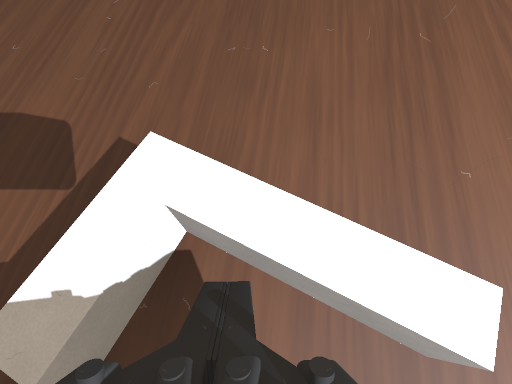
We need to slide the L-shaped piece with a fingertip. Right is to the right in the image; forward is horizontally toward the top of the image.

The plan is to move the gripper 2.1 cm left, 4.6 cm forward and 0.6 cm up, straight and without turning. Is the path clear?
No.

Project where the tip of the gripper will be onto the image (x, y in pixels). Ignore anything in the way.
(174, 171)

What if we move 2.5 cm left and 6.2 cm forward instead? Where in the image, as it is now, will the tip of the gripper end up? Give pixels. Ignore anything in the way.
(176, 145)

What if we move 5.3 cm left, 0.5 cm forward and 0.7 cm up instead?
(52, 286)

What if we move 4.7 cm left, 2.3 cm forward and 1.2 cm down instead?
(115, 246)
